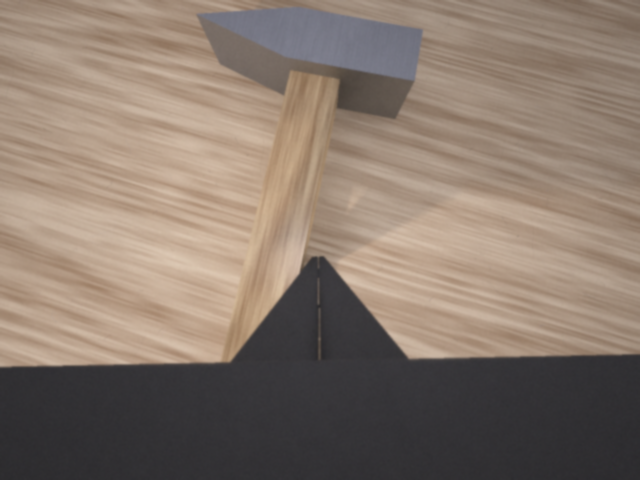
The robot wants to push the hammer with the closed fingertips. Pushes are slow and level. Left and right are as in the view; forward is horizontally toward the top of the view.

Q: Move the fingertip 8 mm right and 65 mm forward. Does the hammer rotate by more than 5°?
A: No.
